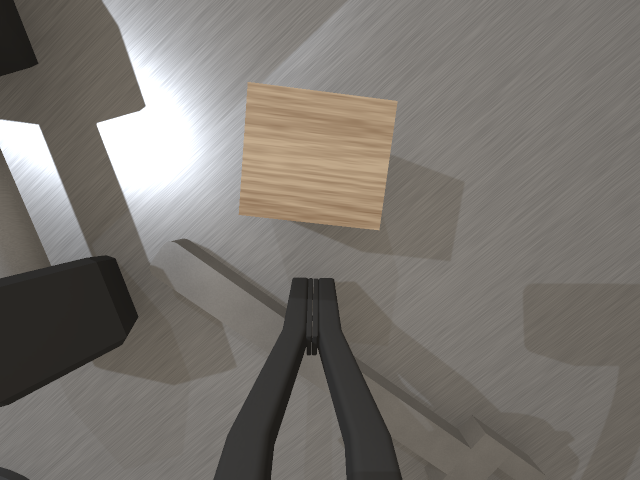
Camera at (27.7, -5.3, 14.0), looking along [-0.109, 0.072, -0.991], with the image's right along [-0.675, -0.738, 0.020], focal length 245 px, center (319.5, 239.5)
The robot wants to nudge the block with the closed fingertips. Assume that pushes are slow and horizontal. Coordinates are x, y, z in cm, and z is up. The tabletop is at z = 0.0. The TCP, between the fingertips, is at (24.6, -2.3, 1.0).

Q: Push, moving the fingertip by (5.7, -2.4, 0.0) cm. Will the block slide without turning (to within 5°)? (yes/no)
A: no

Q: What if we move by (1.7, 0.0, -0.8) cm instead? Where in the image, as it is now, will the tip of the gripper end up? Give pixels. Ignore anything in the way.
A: (292, 263)

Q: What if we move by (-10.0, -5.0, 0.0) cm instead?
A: (493, 354)

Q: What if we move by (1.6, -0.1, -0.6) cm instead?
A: (295, 263)
